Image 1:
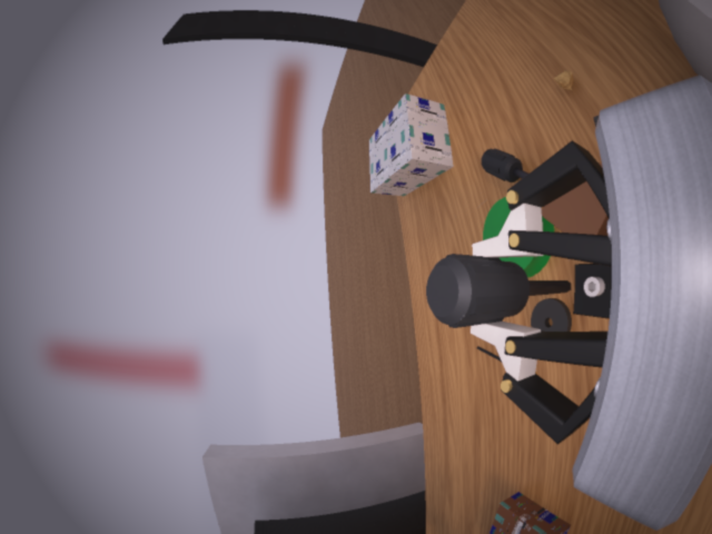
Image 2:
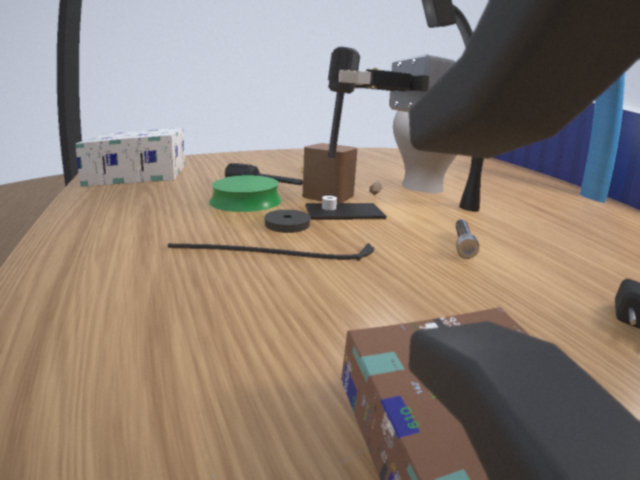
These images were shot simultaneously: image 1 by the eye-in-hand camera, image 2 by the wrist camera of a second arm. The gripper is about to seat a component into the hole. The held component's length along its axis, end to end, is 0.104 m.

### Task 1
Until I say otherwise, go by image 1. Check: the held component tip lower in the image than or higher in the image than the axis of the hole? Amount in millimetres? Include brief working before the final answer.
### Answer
Tip at (567,286), hole at (591,286)
Gap along the axis ≈ 39.0 mm
Pushed straight in, it lands at (591,283)
Its miss has a component of 3.2 px up in the image
Scale that way ≈ 1.43 px/mm
Offset = 3.2 / 1.43 = 2.2 mm
Answer: Higher, 2.2 mm

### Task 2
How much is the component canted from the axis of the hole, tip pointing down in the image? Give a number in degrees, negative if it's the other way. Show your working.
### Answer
Tip at (567,286)
50 mm back along its center line: (525,288)
If it were straight, that would be at (518,291)
The difference has a component of 1.9 px up in the image
At about 2.09 px/mm, that's 1.9 / 2.09 = 0.9 mm
Its back end leans asin(0.9 / 50) = 1° that way, so its tip points down in the image
Answer: +1

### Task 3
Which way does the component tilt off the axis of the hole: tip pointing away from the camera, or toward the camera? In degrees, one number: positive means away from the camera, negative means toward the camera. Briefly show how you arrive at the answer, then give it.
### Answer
If it were straight, the component would be seen about 30° from end-on
It's seen about 25° from end-on
Its back end leans 30 - 25 = 5° toward the camera, so its tip points away from the camera
Answer: +5

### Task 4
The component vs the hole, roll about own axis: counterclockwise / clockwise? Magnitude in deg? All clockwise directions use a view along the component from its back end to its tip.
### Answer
Can't tell exactly from this view: somewhere between 14° clockwise and 16° counterclockwise. I'd look again from closer, or from another side.
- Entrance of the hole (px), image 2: (329,197)
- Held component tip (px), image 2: (331,157)
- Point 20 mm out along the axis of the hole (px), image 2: (330,177)
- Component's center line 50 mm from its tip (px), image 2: (338,105)
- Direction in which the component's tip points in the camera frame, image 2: [-0.13, 0.93, 0.35]
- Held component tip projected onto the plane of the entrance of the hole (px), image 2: (328,197)
